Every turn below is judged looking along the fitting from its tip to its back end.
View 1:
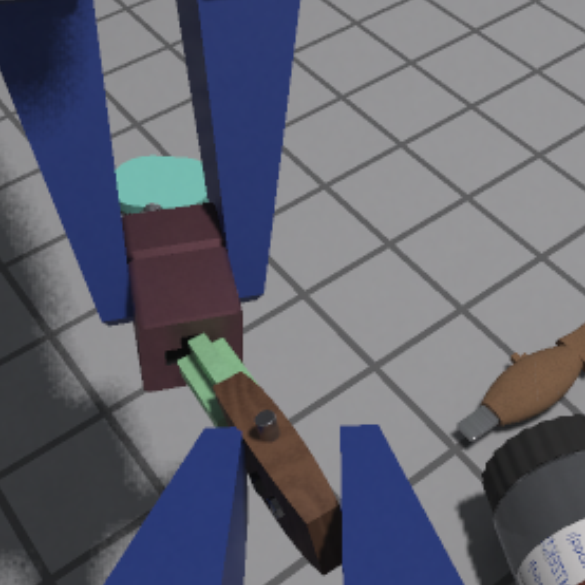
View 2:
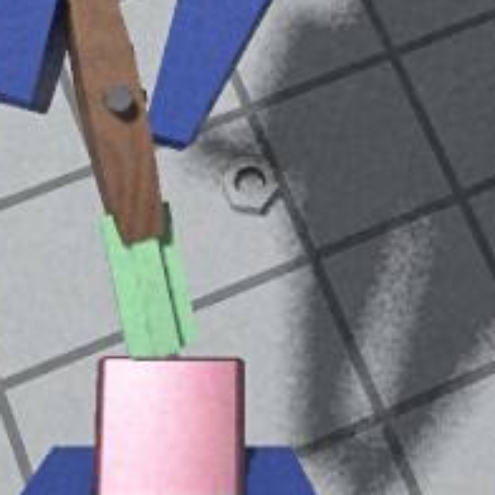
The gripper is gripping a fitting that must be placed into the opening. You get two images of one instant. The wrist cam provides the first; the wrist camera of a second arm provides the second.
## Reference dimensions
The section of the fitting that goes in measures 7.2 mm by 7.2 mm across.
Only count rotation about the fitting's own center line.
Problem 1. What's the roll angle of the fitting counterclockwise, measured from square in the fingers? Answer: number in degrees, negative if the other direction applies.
-12
